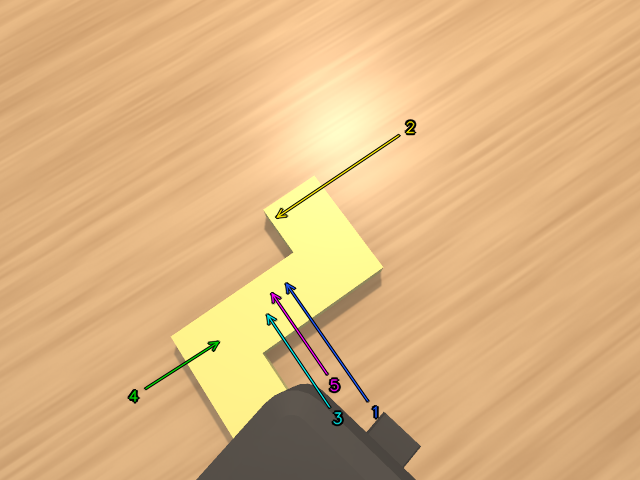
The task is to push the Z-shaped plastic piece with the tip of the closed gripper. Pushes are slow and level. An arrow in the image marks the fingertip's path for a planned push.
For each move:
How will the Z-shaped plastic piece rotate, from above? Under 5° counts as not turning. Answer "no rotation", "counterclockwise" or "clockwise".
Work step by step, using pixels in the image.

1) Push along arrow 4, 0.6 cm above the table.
Center of mass: [279, 303]
Path: [145, 388] to [218, 342]
The line of the push goes through the center of mass.
That leaves almost no lever to turn it.
Answer: no rotation
